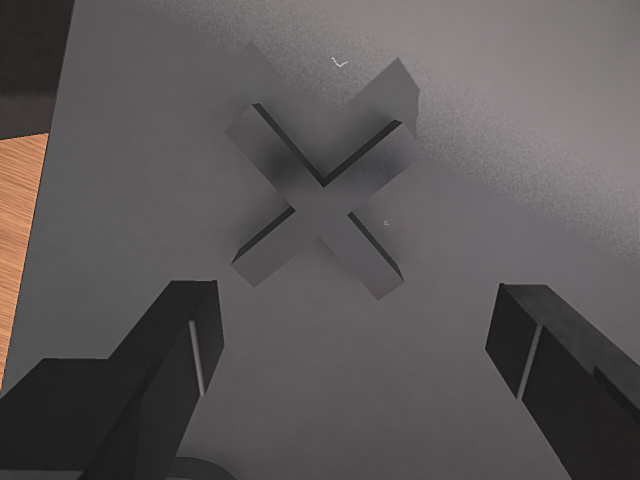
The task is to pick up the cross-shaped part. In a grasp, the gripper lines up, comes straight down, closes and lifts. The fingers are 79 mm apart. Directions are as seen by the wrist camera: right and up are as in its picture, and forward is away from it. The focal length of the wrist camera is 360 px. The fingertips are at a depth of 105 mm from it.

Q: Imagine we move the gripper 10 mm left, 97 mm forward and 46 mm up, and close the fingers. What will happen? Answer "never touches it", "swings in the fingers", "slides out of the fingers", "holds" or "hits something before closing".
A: holds

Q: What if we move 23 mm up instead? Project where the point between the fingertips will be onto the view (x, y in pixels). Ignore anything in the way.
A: (355, 236)

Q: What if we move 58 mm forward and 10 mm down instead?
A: (343, 310)

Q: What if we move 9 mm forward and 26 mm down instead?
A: (353, 391)

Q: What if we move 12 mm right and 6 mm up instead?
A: (396, 294)
